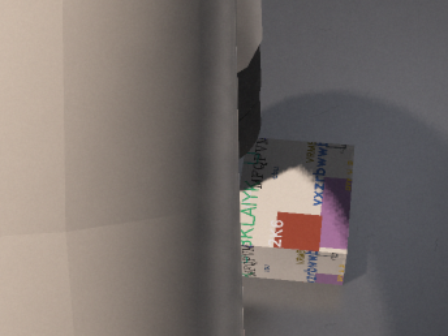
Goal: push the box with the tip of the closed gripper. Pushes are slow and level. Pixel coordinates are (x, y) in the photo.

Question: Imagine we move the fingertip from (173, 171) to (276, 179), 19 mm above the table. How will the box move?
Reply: It slides, and turns clockwise by about 15° (seen from above).
